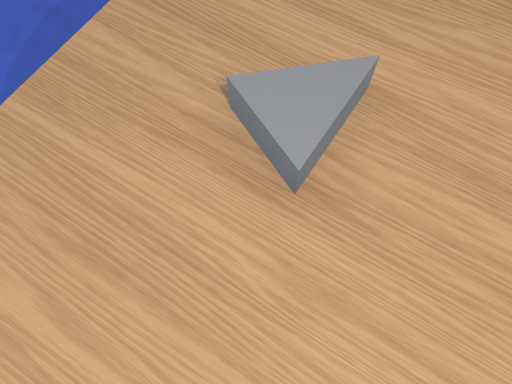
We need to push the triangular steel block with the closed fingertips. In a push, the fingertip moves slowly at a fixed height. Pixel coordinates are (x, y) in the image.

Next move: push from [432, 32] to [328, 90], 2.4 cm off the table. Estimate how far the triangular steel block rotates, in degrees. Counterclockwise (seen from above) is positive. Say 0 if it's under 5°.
0
